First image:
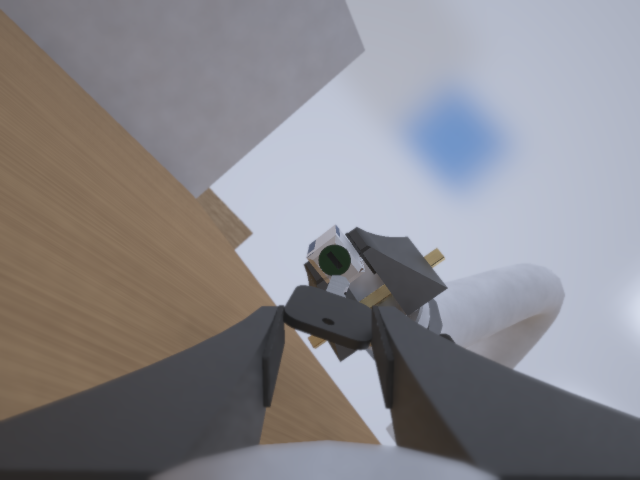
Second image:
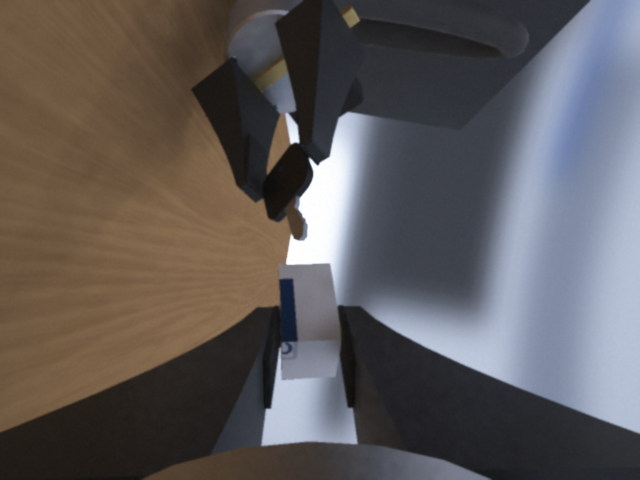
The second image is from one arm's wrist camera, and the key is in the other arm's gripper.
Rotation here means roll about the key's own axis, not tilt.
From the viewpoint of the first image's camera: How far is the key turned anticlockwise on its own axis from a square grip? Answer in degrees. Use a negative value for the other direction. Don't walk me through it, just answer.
-17

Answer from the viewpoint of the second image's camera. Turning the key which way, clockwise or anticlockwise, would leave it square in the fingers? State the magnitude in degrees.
Clockwise, 17°

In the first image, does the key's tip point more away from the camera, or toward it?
Away

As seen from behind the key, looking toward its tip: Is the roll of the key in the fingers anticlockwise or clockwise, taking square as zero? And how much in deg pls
Clockwise, 17°
